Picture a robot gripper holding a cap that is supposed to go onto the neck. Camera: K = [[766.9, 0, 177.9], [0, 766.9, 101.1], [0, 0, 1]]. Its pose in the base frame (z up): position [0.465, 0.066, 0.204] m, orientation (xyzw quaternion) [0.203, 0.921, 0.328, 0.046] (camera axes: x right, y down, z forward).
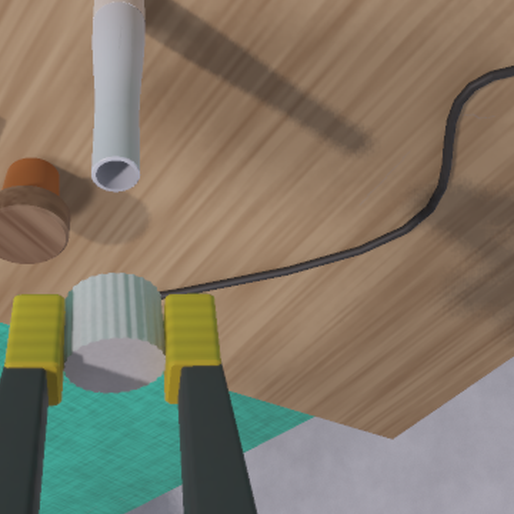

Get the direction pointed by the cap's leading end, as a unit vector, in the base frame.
[0.03, -0.05, -1.00]
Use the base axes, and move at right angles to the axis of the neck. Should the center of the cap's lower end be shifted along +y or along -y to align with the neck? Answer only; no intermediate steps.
+y
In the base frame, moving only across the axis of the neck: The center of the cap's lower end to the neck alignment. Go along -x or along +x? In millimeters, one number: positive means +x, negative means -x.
+1.0
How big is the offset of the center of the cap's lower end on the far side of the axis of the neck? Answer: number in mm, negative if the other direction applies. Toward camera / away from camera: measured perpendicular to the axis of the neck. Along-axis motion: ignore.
-2.2
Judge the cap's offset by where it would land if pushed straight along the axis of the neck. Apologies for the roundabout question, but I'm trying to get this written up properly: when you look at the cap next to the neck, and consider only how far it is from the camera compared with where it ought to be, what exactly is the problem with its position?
It's too close to the camera
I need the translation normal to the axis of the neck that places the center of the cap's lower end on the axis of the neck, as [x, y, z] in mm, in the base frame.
[1.0, 2.0, 0.0]
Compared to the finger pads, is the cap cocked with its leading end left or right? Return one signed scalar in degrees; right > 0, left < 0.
-3
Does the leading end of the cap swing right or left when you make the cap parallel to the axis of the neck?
Right
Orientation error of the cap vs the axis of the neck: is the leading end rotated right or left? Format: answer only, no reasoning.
Left
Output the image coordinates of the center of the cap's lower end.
[113, 302]
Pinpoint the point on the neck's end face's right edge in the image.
[140, 175]
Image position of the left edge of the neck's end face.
[91, 174]
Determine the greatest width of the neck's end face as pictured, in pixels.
49 px
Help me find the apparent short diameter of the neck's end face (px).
35 px
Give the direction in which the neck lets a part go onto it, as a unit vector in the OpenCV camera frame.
[-0.05, -0.62, 0.78]
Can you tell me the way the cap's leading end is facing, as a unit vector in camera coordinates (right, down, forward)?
[-0.10, -0.65, 0.76]
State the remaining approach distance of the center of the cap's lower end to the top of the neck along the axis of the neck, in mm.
36.0 mm
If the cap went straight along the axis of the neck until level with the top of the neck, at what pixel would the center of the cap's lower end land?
[115, 167]
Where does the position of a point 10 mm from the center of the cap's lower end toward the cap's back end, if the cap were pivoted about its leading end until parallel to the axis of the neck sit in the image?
[112, 349]
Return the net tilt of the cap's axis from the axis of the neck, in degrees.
3°
